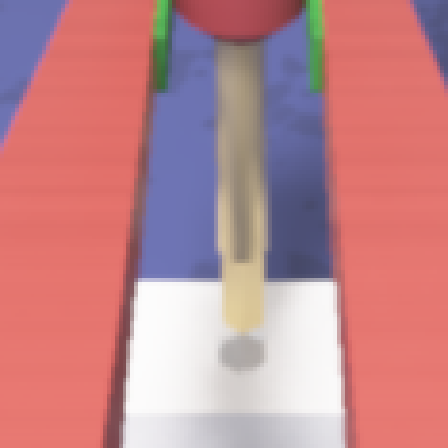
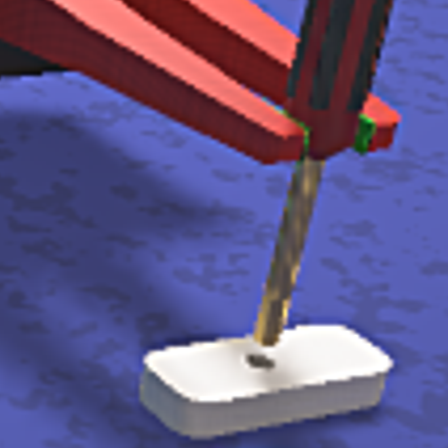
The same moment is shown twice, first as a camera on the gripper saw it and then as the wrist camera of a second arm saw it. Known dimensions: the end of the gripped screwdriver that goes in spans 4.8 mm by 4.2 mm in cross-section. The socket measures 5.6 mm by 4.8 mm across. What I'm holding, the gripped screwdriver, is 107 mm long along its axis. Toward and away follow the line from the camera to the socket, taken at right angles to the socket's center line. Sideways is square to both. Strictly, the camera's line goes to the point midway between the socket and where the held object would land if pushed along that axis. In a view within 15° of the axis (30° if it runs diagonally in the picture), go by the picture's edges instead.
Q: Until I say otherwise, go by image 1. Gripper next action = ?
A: It's lined up and straight, so slide it straight in.
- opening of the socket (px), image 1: [243, 349]
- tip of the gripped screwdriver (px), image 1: [243, 318]
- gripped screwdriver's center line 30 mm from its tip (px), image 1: [241, 85]
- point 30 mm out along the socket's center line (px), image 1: [242, 122]
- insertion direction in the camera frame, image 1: [0.00, 0.87, 0.49]
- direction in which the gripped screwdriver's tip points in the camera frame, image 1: [0.00, 0.87, 0.49]
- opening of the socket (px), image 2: [260, 360]
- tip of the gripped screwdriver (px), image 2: [265, 341]
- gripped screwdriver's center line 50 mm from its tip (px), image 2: [330, 79]
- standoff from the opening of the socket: 4.2 mm
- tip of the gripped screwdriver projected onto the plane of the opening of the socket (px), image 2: [261, 361]
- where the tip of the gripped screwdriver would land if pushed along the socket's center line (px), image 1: [243, 347]
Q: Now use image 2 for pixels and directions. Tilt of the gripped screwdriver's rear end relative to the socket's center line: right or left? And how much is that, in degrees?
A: 0°
